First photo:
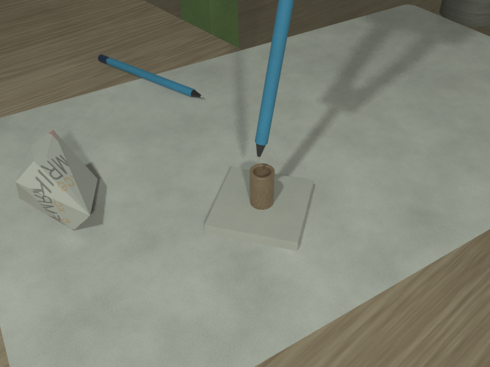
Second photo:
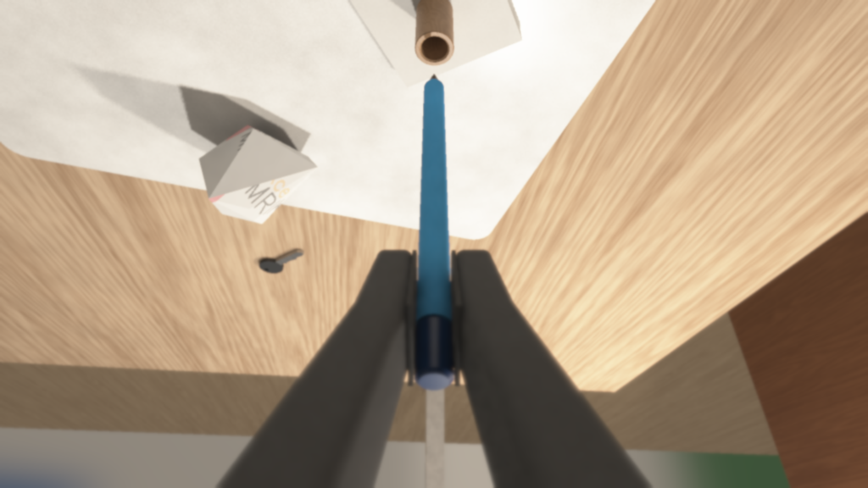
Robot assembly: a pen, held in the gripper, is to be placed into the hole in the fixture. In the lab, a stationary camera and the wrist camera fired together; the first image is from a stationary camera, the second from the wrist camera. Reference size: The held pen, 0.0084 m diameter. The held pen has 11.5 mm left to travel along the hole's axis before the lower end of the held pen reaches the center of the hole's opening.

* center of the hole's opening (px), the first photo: x=262, y=170
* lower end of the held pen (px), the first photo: x=258, y=160
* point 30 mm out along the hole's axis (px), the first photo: x=262, y=134
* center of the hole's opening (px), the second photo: x=434, y=49
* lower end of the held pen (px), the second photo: x=434, y=74
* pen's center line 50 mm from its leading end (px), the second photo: x=434, y=134
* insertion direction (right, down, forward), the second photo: [0.00, -0.83, 0.56]
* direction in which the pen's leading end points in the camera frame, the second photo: [0.00, -0.68, 0.73]
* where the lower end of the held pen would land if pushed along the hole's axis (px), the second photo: x=434, y=57
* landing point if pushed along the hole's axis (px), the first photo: x=257, y=173
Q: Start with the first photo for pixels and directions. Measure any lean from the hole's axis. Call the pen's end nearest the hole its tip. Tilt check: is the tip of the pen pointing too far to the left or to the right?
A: left
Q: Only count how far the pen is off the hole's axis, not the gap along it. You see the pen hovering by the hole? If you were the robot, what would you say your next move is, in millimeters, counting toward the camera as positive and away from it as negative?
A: -3.1 mm
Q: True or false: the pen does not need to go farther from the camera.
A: False
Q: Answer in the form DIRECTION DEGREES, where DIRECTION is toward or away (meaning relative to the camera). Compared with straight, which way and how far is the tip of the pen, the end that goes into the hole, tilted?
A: toward 10
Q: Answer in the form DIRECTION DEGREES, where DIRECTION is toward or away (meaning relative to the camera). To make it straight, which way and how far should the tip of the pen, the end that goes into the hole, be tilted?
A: away 10
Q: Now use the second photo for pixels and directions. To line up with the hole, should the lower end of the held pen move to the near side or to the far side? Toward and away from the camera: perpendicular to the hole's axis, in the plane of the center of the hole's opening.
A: near side
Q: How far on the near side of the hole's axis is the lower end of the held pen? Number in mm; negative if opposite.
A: -4.2
